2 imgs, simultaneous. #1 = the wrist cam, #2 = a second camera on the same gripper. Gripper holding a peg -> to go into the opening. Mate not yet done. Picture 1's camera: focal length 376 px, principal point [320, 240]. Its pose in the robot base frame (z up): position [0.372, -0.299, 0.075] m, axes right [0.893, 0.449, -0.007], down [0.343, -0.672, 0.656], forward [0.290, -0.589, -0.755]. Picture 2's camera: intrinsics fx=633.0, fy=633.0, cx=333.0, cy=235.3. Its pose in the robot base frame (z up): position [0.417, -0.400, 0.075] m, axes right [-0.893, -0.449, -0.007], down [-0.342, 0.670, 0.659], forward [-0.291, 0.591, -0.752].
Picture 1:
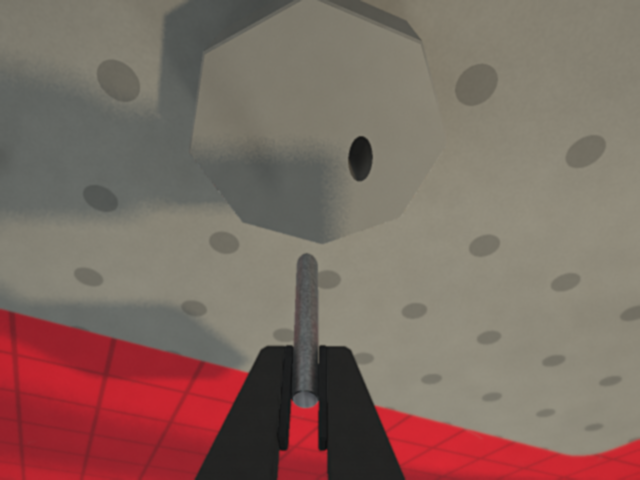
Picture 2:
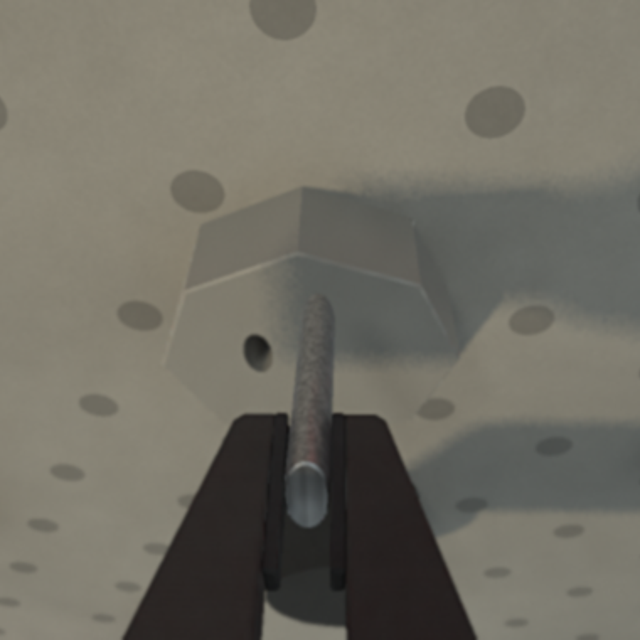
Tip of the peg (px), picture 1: [307, 266]
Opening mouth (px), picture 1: [360, 159]
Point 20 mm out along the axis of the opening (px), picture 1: [370, 230]
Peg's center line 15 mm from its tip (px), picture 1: [306, 339]
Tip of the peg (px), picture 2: [318, 322]
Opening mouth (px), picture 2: [258, 353]
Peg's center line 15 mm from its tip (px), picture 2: [312, 414]
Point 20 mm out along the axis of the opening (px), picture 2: [243, 478]
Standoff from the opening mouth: 0.9 cm
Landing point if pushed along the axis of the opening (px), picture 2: [320, 269]
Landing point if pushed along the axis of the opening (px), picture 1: [308, 235]

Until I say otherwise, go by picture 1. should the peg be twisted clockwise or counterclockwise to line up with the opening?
counterclockwise

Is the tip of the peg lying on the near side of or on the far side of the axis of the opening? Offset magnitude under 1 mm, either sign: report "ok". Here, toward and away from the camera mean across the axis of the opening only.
Far side

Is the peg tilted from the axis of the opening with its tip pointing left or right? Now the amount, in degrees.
0°

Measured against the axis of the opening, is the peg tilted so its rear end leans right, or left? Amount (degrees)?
0°

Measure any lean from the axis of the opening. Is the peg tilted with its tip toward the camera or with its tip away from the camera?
It's tilted 10° with its tip toward the camera.

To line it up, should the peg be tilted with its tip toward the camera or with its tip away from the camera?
Tilt it 10° with its tip away from the camera.
